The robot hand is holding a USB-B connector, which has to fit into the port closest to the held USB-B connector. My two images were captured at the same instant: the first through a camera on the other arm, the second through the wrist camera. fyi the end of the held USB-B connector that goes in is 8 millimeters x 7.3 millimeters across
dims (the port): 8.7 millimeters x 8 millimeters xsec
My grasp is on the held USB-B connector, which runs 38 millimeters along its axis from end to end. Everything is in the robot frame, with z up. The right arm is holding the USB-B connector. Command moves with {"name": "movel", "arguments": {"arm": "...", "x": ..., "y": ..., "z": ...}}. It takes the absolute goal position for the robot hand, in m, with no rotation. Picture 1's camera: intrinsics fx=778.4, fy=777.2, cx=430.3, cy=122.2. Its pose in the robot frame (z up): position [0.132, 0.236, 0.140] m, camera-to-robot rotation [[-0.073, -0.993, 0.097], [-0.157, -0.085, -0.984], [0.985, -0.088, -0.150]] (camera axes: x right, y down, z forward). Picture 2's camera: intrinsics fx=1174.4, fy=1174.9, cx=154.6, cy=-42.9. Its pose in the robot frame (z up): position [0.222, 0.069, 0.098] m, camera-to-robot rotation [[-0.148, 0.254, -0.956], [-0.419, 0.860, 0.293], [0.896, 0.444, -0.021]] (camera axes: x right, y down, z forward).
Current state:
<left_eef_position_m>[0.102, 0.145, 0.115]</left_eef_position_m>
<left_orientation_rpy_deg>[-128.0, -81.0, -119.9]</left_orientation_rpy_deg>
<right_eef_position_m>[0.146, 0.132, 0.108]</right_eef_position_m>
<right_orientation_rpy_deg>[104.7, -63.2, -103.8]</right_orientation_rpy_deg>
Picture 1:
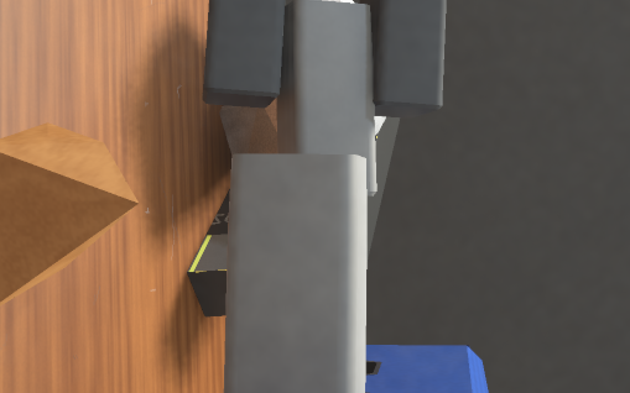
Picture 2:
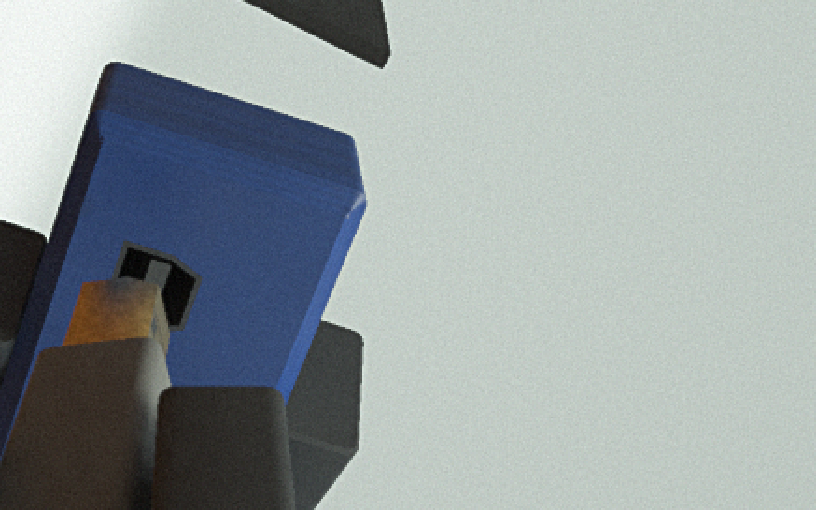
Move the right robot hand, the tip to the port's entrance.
{"name": "movel", "arguments": {"arm": "right", "x": 0.136, "y": 0.135, "z": 0.110}}
